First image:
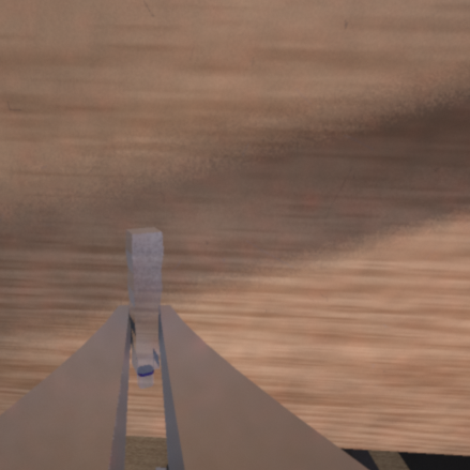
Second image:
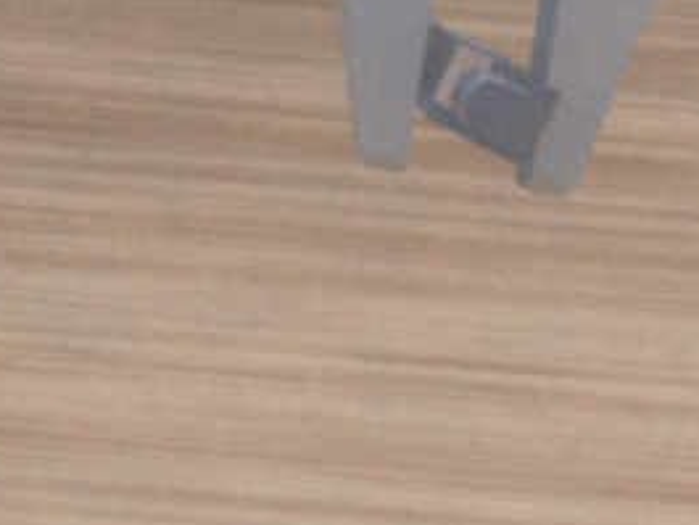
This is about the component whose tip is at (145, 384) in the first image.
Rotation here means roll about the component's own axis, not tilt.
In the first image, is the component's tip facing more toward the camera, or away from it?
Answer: away
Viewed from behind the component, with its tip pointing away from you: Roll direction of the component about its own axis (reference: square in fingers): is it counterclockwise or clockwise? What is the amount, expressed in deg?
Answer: counterclockwise, 18°
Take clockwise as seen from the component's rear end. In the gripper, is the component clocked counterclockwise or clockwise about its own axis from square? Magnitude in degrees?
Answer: counterclockwise, 18°
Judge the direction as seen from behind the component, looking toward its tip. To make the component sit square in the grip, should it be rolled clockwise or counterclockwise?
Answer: clockwise
